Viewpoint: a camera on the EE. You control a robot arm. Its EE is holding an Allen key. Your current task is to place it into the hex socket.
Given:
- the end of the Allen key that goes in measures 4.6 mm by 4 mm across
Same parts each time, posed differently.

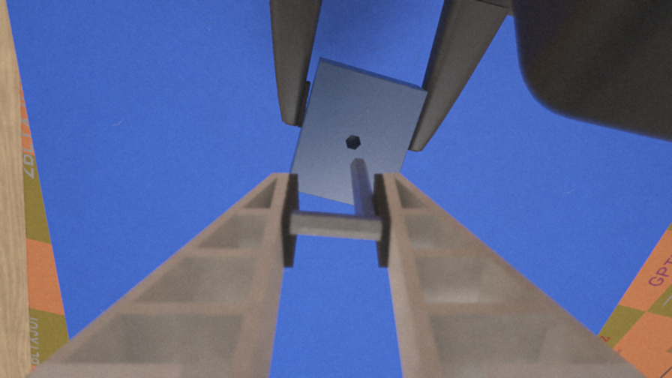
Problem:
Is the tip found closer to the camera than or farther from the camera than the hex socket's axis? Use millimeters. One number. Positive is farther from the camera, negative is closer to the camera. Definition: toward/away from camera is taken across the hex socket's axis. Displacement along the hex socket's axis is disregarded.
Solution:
-1.3
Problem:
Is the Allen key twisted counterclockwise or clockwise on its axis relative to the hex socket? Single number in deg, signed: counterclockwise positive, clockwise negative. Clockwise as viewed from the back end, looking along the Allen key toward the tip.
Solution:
11
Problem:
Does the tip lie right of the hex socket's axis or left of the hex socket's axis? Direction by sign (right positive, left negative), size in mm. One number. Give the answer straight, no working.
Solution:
-0.7
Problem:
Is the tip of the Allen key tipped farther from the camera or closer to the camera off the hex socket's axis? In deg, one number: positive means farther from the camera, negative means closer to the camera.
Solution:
2
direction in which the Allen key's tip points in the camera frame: [0.00, -0.33, 0.94]

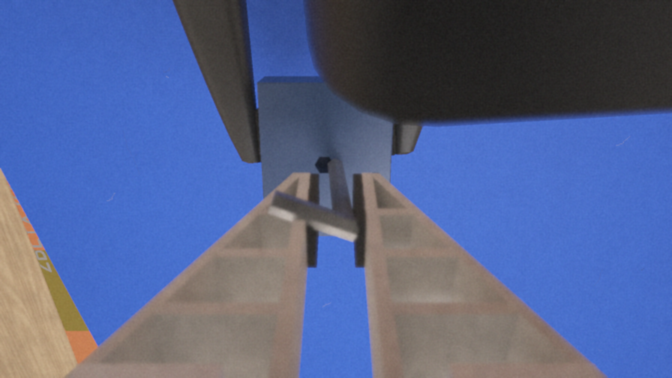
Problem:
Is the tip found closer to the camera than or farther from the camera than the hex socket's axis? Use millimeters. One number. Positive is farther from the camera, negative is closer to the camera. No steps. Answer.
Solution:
0.1
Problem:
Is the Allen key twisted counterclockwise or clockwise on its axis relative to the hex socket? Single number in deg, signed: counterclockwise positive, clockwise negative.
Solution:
-21
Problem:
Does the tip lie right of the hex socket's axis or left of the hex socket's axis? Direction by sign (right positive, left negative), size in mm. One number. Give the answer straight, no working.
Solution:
3.0
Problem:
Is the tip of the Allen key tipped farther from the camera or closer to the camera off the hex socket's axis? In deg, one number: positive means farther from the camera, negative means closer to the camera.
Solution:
0
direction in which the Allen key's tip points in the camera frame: [-0.04, -0.32, 0.95]

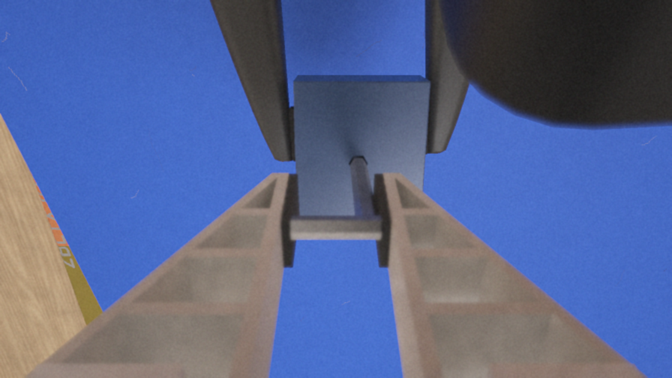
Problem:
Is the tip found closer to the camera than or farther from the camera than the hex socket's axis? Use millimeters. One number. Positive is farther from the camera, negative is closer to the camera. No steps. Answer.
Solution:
0.0
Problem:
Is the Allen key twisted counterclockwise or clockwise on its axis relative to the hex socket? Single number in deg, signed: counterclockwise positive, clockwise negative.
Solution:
0
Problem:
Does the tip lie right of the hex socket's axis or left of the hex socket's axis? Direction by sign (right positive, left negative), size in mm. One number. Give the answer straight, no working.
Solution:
0.0
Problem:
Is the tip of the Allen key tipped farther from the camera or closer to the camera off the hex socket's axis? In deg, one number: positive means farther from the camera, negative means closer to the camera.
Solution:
0
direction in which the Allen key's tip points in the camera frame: [0.00, -0.33, 0.94]

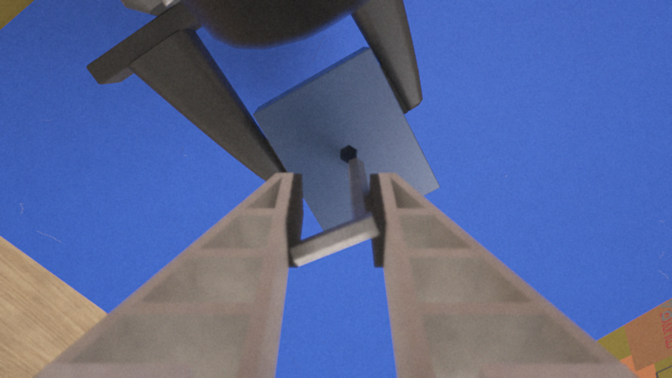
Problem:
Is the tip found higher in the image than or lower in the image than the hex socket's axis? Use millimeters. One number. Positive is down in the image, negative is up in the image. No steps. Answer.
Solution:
2.3
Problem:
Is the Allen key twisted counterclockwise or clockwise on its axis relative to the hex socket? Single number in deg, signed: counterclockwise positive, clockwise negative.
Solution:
-5
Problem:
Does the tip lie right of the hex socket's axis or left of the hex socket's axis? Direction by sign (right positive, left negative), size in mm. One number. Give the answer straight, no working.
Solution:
1.7
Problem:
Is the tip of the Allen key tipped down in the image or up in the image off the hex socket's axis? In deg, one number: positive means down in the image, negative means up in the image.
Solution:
-2
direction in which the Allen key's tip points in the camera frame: [0.00, -0.33, 0.94]

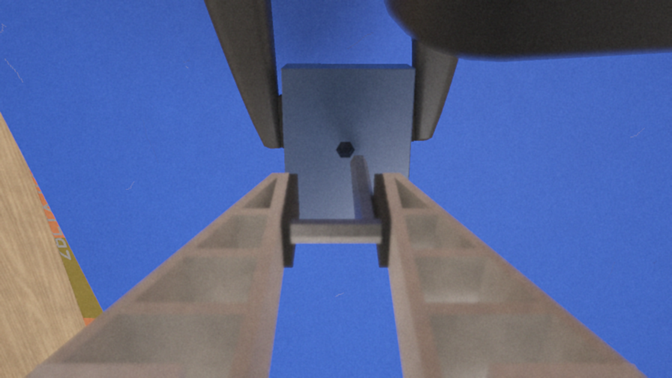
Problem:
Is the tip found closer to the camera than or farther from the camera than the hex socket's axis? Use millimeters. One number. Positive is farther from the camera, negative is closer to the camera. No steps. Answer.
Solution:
2.4
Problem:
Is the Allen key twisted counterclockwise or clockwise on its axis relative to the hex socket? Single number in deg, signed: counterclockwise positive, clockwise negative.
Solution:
0
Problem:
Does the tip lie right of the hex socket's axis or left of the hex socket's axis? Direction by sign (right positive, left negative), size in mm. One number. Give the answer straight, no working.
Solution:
3.2
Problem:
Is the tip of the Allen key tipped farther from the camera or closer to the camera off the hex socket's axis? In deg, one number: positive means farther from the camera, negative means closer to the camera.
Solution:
-2
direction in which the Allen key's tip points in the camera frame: [0.00, -0.37, 0.93]

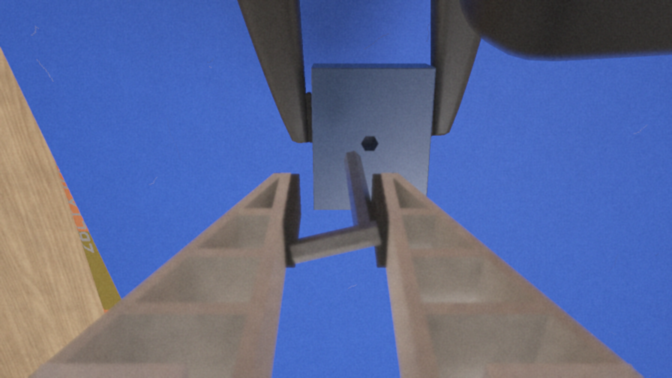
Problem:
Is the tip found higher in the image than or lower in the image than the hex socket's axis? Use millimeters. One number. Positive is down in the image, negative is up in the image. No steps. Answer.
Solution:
0.2
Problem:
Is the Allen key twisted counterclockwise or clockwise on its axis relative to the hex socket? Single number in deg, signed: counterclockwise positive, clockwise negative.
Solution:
14
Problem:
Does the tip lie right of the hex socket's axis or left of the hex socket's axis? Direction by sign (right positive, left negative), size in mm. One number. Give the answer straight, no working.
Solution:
-5.7
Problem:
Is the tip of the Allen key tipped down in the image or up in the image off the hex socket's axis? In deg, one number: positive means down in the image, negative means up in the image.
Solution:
-5
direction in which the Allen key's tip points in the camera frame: [-0.04, -0.41, 0.91]

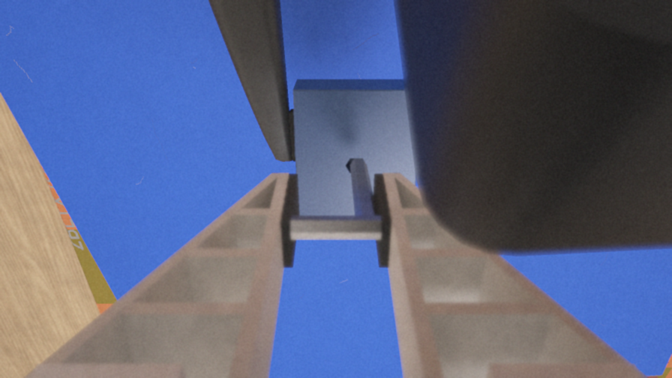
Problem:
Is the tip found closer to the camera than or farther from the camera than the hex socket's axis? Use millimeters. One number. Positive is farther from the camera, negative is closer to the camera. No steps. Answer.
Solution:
-3.4
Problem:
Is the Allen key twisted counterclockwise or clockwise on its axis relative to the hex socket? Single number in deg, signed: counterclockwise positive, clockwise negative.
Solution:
0
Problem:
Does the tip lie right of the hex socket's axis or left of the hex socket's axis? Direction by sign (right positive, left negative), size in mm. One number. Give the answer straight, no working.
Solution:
1.1
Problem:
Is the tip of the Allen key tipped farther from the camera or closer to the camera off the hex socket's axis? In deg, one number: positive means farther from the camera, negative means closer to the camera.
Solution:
4
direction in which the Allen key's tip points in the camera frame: [0.00, -0.33, 0.94]

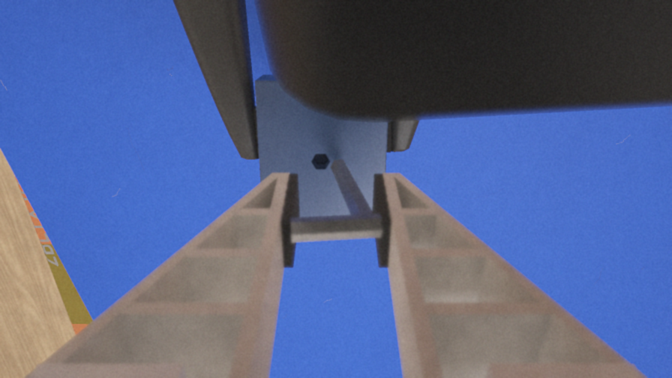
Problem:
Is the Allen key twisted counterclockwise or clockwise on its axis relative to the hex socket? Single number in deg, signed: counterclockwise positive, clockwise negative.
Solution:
0
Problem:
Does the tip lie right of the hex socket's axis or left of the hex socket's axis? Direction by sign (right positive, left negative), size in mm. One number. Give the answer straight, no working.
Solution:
5.0
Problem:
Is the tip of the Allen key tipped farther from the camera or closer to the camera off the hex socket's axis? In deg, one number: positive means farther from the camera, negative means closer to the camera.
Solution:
1
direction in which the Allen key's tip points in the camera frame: [-0.13, -0.32, 0.94]
